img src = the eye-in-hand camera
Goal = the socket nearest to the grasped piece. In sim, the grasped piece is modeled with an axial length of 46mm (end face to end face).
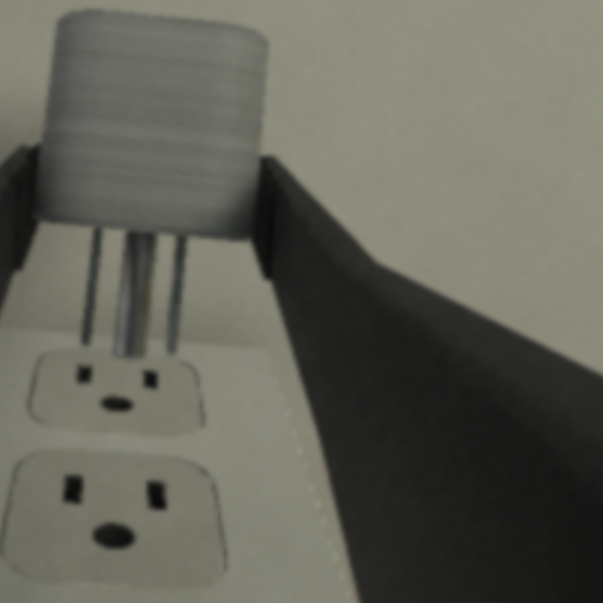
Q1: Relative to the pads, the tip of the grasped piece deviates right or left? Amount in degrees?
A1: 3° left
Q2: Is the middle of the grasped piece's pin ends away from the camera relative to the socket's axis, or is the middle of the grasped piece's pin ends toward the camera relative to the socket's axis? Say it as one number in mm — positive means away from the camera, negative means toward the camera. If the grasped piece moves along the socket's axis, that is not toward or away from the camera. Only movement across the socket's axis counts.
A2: -0.6
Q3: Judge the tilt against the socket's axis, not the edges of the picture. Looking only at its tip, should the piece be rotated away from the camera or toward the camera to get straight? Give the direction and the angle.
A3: Away from the camera, 17°
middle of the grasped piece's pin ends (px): (128, 352)
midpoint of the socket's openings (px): (114, 511)
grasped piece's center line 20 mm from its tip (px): (143, 212)
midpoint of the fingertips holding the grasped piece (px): (145, 187)
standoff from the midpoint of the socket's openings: 24.5 mm
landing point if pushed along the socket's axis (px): (110, 513)
